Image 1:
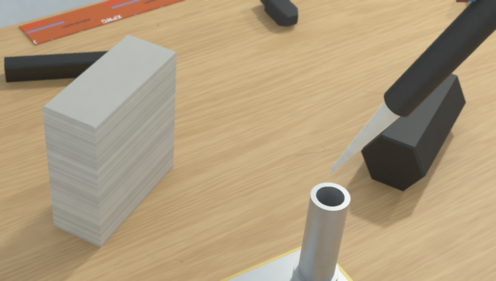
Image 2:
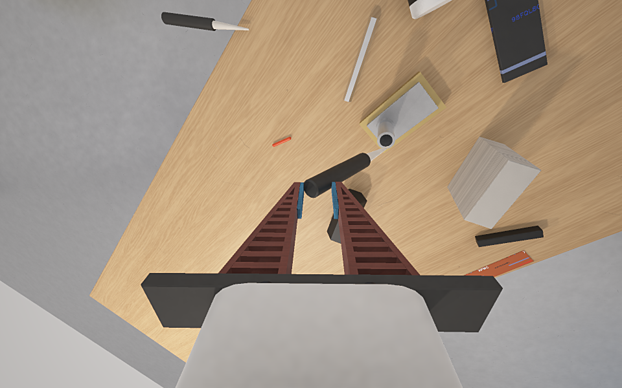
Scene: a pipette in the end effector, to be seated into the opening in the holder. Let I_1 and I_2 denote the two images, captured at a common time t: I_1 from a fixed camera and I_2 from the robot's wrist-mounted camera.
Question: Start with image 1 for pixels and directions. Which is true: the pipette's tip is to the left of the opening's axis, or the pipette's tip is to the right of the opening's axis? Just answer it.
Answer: left

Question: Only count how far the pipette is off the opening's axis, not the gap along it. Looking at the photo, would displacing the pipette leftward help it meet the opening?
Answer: No

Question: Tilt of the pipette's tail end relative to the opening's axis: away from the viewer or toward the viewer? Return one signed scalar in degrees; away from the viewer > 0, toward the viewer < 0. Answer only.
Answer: -1

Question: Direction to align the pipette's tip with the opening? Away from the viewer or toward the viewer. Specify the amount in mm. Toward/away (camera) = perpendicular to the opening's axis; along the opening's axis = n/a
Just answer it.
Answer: 3.1 mm toward

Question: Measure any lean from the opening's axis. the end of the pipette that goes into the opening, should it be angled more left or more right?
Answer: right

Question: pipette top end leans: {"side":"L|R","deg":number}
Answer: {"side":"R","deg":26}
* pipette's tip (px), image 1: [330, 172]
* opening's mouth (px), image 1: [330, 196]
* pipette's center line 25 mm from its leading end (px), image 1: [363, 137]
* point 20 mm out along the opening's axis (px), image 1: [336, 162]
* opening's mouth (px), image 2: [386, 140]
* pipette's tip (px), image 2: [388, 147]
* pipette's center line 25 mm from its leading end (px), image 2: [376, 153]
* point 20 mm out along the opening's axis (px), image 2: [386, 146]
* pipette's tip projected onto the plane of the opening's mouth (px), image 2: [387, 143]
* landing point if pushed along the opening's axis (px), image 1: [326, 190]
